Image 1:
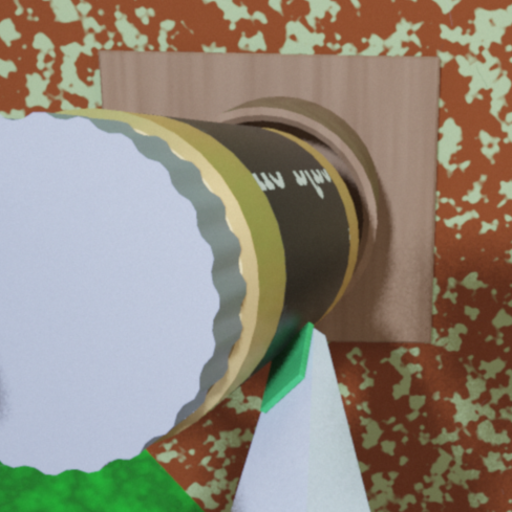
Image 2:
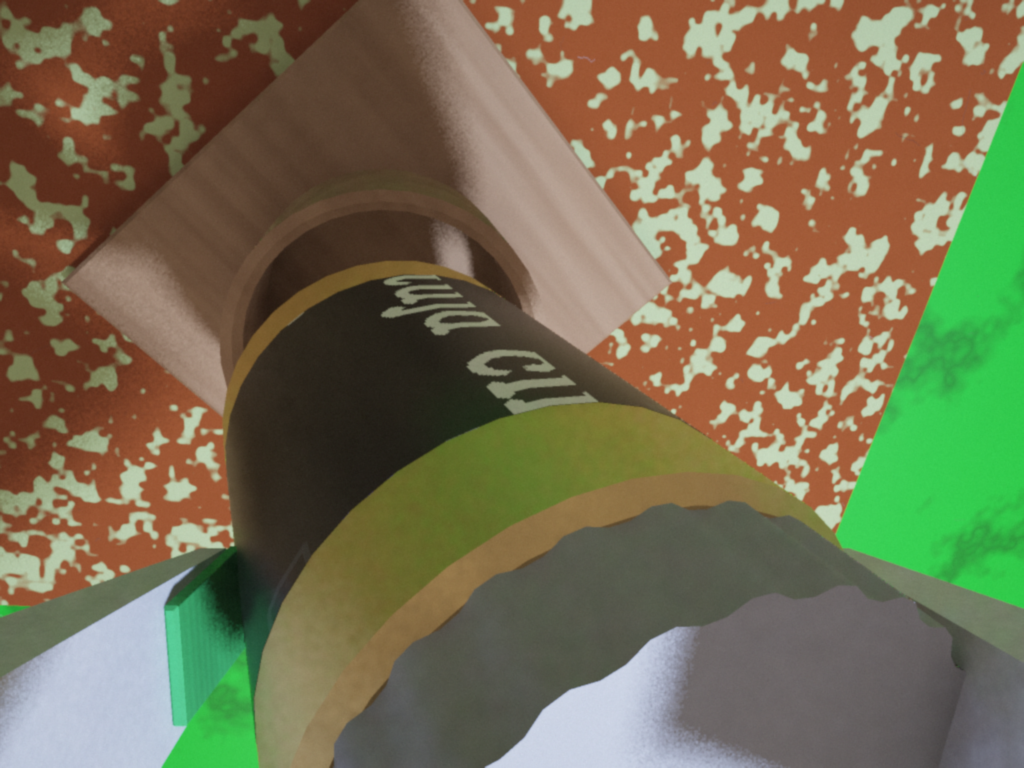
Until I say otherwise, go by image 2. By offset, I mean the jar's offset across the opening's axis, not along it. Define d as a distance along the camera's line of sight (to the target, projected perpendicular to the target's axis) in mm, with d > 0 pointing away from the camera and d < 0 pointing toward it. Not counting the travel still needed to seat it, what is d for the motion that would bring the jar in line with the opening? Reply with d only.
-3
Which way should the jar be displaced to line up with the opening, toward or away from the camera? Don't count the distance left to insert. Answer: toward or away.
toward
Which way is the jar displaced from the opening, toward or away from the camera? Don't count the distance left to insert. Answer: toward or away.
away
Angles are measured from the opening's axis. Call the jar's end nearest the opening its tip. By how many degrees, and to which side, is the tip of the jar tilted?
13° to the left
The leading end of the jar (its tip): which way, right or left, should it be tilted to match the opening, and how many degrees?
Right, 13°
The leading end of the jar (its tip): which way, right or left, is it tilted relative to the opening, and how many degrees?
Left, 13°
